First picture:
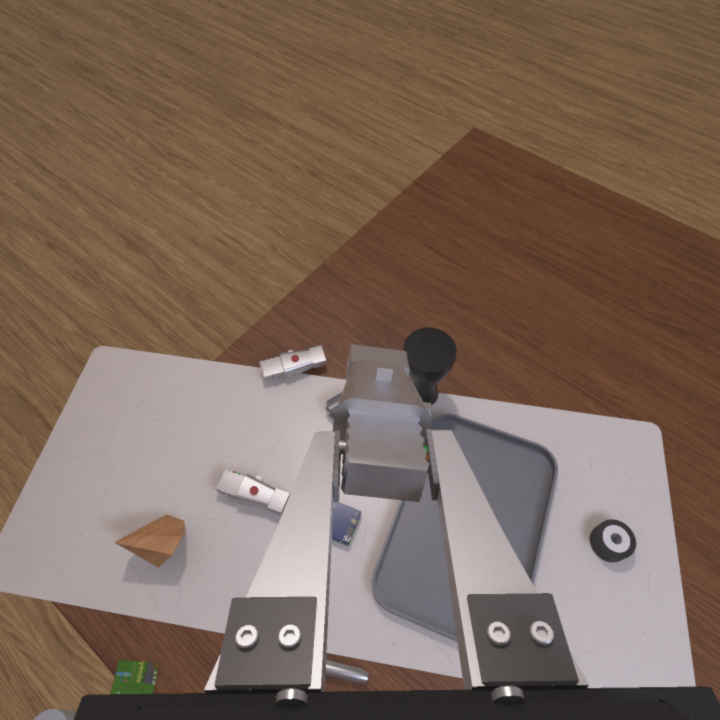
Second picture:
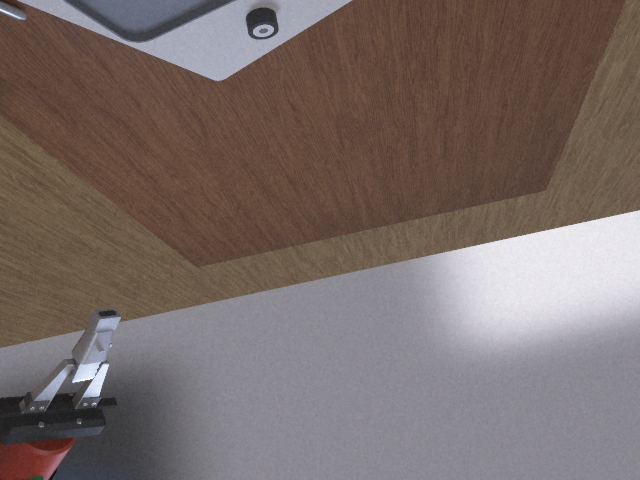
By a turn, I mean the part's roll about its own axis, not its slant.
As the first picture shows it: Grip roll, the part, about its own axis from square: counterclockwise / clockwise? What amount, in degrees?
9 degrees clockwise
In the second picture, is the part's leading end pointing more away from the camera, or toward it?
toward
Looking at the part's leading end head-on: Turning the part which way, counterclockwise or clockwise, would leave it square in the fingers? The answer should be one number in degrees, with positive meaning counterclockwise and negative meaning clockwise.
-9
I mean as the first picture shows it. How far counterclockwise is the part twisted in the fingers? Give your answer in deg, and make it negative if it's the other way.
-9
